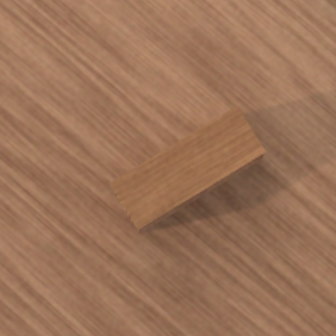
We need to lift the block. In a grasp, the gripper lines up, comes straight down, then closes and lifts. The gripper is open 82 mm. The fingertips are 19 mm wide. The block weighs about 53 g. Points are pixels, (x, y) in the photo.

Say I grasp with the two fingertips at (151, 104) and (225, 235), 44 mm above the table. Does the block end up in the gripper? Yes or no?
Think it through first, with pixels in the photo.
Way in: clear.
Between the pads: nothing. They close 8 mm short of it.
Answer: No
